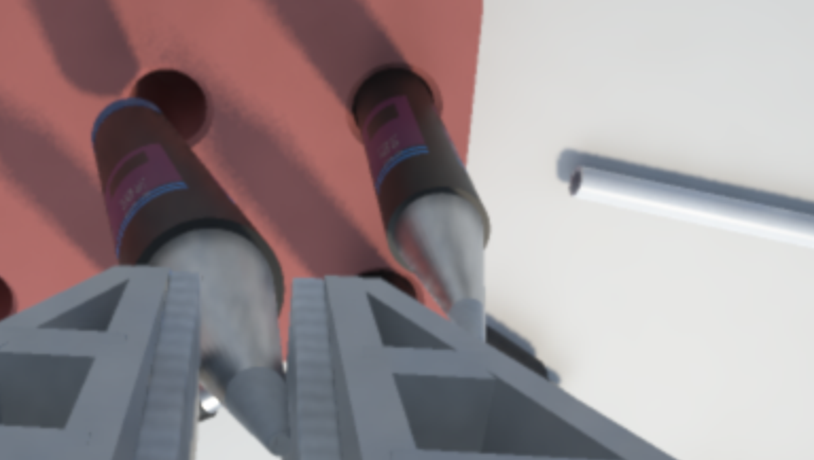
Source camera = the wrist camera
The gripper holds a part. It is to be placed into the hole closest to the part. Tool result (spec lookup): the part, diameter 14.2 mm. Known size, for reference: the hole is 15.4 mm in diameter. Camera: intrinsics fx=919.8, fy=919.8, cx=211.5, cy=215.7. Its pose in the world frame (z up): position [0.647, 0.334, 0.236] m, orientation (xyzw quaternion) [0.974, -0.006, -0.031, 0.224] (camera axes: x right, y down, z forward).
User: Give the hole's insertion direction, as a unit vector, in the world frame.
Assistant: [0.00, 0.00, -1.00]

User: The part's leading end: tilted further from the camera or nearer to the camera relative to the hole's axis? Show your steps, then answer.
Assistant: Leading end at (130, 136)
50 mm back along its center line: (160, 198)
If it were straight, that would be at (78, 272)
The difference has a component of 88.5 px nearer to the camera
At about 6.77 px/mm, that's 88.5 / 6.77 = 13.1 mm
Its back end leans asin(13.1 / 50) = 15° that way, so its leading end points further from the camera
Answer: Further

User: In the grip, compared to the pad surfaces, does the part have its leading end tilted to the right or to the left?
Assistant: Left

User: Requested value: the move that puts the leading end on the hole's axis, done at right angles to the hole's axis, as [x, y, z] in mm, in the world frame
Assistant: [5.3, 0.7, 0.0]

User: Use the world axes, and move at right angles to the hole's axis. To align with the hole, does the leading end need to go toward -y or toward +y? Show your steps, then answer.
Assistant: Move to the right ≈ 4.7 mm, along [0.93, -0.36, 0.00]
Move further from the camera ≈ -2.5 mm, along [-0.36, -0.93, 0.00]
y: 4.7 × -0.36 + -2.5 × -0.93 = 0.6 mm
Answer: +y

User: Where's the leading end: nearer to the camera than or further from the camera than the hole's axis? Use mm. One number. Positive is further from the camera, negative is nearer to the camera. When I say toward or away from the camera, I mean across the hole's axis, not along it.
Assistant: 2.5

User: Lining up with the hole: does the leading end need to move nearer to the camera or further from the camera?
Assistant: Nearer

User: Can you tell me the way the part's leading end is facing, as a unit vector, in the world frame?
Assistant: [-0.22, -0.19, -0.96]

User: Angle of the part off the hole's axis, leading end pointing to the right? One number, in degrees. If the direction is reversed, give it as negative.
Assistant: -8

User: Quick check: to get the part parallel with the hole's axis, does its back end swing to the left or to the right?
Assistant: Left
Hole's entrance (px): (166, 109)
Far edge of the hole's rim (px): (154, 144)
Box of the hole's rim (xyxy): [126, 71, 206, 146]
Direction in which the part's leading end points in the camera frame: [-0.16, -0.24, 0.96]
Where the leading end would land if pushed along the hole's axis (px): (139, 113)
